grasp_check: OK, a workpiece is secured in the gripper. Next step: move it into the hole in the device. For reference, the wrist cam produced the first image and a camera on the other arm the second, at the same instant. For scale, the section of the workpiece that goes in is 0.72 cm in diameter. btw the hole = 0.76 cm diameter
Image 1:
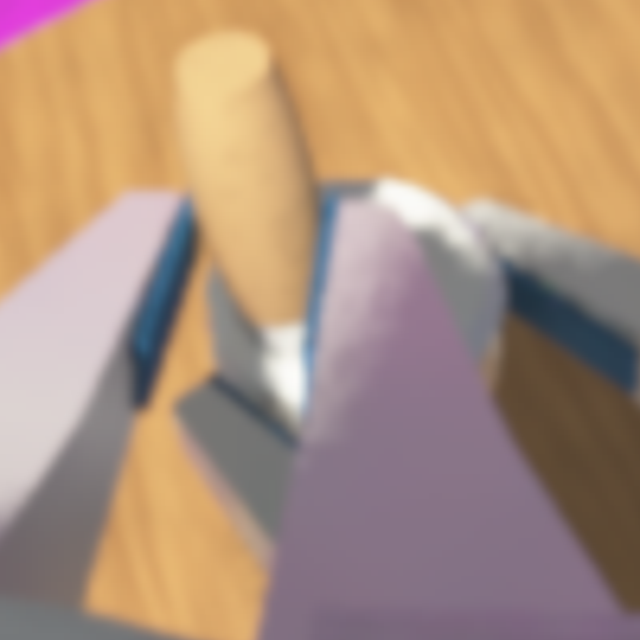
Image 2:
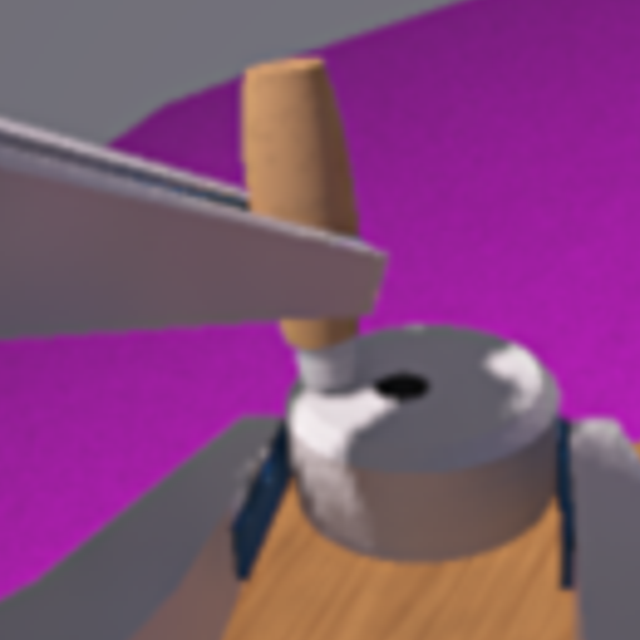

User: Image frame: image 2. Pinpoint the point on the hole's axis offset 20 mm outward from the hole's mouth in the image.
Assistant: [394, 243]
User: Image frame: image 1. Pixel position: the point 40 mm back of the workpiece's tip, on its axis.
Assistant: [222, 66]
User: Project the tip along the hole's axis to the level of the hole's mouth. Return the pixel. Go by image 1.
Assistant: [292, 337]
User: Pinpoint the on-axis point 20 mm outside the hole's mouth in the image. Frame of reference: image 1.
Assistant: [350, 176]
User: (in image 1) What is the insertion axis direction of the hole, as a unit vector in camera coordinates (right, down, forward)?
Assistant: [-0.05, 0.71, 0.71]
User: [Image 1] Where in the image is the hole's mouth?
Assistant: [350, 294]
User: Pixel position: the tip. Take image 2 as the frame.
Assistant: [330, 379]
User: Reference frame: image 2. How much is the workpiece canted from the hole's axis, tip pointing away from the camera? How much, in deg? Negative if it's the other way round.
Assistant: -6.9
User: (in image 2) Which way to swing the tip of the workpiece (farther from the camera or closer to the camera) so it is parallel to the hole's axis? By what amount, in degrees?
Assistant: Farther, 6.9°
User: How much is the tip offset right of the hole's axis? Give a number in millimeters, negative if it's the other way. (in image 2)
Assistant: -9
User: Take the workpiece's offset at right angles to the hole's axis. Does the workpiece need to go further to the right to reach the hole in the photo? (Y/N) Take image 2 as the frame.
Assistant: Y
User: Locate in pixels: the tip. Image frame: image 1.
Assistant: [291, 329]
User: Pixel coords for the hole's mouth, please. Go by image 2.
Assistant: [401, 387]
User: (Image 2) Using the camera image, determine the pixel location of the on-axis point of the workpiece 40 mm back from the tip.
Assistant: [284, 68]
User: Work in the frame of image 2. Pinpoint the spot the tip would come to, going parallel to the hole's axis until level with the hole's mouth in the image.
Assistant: [331, 387]
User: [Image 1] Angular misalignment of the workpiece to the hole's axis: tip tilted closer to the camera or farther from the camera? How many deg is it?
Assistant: Closer, 1.4°
